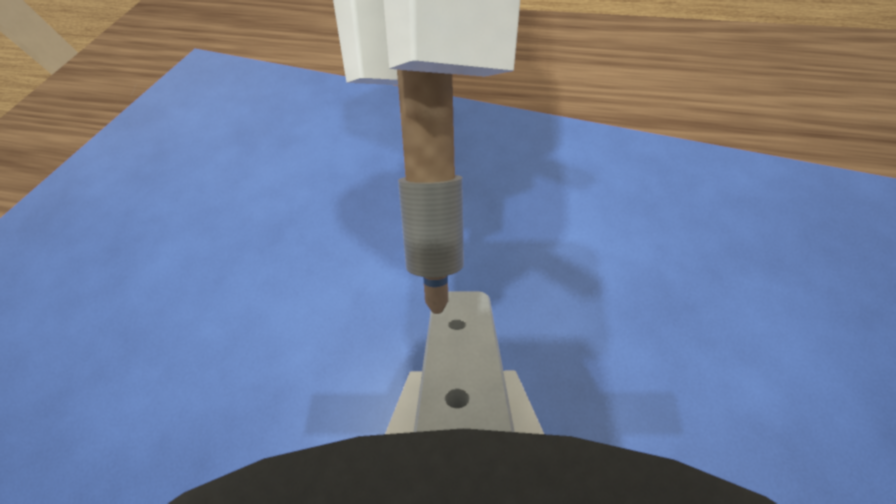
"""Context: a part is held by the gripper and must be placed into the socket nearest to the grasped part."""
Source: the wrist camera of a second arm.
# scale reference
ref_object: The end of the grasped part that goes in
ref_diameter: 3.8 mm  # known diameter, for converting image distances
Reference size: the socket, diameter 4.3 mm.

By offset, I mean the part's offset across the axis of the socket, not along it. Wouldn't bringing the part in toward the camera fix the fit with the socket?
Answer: Yes
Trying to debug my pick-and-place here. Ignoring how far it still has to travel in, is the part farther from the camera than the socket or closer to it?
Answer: Farther
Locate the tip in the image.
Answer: (437, 310)
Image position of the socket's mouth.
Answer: (457, 398)
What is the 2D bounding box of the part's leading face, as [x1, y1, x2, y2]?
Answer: [431, 307, 443, 314]
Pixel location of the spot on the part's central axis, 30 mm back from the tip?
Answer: (426, 106)
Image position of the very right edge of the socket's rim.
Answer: (469, 397)
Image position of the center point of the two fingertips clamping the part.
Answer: (425, 77)
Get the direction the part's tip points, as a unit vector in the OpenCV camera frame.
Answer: [0.03, 0.93, 0.36]
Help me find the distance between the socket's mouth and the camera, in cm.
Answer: 6.2 cm
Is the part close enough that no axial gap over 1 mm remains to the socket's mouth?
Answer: No
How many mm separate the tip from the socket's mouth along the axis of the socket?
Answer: 17.1 mm
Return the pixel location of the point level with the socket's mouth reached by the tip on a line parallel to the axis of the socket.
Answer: (441, 392)
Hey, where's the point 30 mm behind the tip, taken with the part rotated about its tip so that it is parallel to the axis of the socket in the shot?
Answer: (426, 106)
